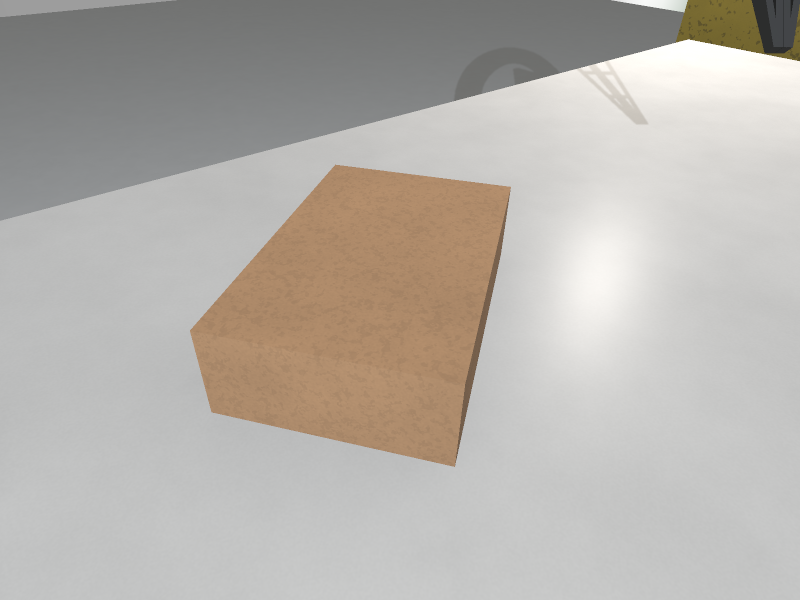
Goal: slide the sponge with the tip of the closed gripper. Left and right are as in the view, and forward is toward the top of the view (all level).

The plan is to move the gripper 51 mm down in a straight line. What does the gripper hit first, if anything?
Nothing
